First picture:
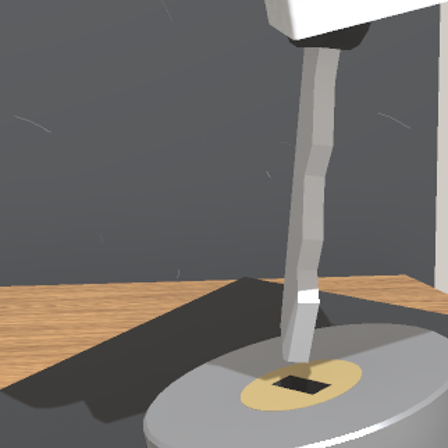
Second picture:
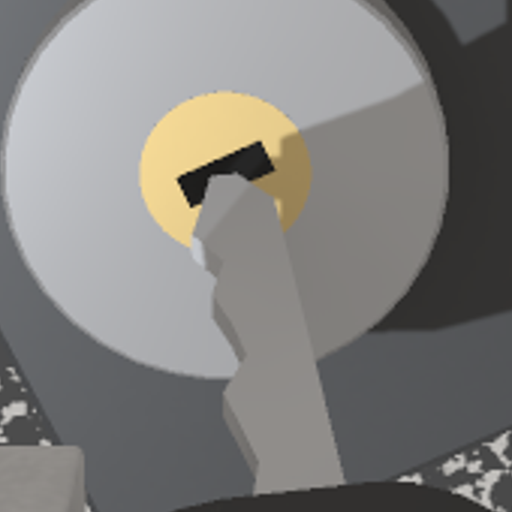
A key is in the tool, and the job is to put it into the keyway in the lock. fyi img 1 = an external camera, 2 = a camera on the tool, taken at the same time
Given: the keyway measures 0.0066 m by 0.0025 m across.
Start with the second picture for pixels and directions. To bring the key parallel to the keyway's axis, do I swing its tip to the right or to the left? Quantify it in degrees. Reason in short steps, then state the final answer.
Tip at (223, 186)
20 mm back along its center line: (268, 389)
If it were straight, that would be at (218, 296)
The difference has a component of 54.5 px to the right
At about 16.43 px/mm, that's 54.5 / 16.43 = 3.3 mm
Its rear end leans asin(3.3 / 20) = 9° that way, so its tip points to the left
=> 9 deg right
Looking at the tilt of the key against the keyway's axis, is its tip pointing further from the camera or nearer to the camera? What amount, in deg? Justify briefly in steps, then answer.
Tip at (223, 186)
20 mm back along its center line: (268, 389)
If it were straight, that would be at (218, 296)
The difference has a component of 101.0 px further from the camera
At about 15.24 px/mm, that's 101.0 / 15.24 = 6.6 mm
Its rear end leans asin(6.6 / 20) = 19° that way, so its tip points nearer to the camera
=> 19 deg nearer
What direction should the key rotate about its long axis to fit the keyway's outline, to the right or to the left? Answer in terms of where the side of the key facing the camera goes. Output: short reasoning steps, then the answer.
Across its tip, its midline runs from (210, 187) to (236, 184)
Matched to the keyway, that would run from (211, 191) to (235, 180)
So it's rolled about 24° to the right
=> left
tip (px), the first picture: (295, 360)
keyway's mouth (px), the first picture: (301, 385)
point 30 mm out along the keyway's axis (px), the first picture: (232, 86)
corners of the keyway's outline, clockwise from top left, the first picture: (270, 384), (289, 375), (332, 385), (312, 395)
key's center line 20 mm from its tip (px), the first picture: (313, 152)
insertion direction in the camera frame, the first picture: [0.21, 0.90, 0.38]
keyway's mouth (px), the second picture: (225, 174)
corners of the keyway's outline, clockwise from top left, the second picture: (175, 177), (260, 139), (275, 170), (190, 208)
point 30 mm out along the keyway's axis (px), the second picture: (217, 346)
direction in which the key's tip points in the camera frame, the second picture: [-0.18, -0.57, 0.81]
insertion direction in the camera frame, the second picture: [-0.03, -0.26, 0.97]
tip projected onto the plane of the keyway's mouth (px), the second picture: (224, 174)
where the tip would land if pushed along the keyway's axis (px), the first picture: (301, 385)
